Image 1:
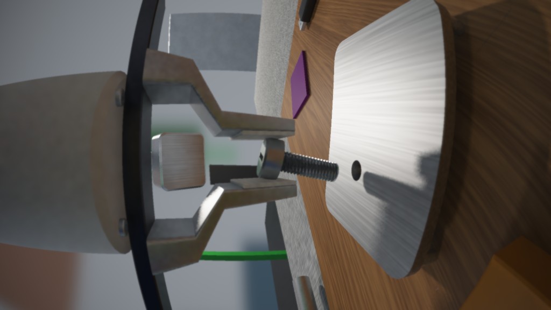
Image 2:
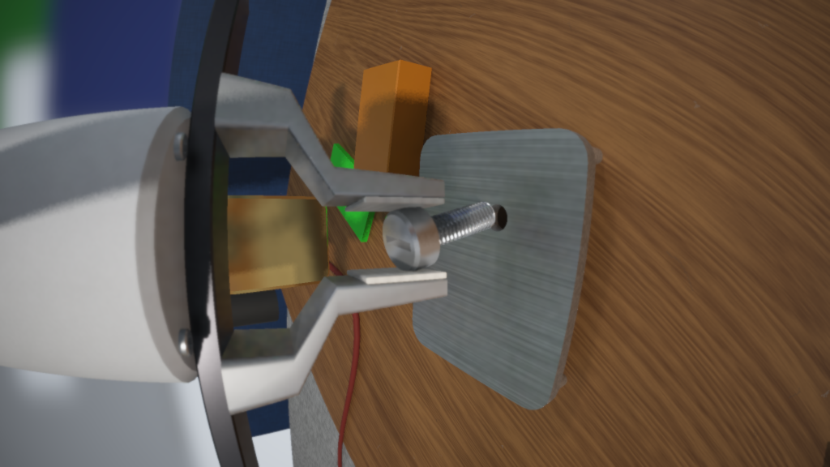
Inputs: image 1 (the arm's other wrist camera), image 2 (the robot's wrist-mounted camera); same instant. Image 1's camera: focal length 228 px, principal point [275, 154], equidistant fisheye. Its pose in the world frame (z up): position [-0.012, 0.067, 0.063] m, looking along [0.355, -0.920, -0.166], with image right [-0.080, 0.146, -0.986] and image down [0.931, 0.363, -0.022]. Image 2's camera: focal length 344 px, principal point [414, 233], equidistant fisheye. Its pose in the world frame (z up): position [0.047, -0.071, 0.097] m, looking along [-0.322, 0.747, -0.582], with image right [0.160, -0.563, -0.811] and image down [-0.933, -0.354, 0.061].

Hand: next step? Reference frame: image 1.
Tilt the held fastener's rear end 11° toward the bottom of the picture and 3° away from the viewer, pivoting on its tip. Shift the held fastener 0.8 mm toward the top of the picture and 2.9 mm toward the viewer. Then guide it straight in.
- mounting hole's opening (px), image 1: [356, 170]
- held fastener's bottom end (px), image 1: [334, 172]
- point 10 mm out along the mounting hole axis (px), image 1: [333, 170]
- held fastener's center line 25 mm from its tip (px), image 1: [274, 159]
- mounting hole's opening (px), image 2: [497, 217]
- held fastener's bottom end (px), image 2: [485, 214]
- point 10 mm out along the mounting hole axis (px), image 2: [474, 218]
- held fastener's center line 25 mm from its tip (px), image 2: [414, 237]
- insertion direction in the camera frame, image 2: [0.81, -0.06, 0.58]
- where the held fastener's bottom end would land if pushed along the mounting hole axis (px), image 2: [504, 214]
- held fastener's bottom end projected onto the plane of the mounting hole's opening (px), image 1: [352, 172]
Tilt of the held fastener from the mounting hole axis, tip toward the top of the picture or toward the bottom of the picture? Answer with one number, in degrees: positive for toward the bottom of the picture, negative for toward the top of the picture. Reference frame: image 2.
-11
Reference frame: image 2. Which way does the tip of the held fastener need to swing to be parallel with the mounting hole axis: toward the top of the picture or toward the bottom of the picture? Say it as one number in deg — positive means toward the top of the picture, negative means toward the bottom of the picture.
-11
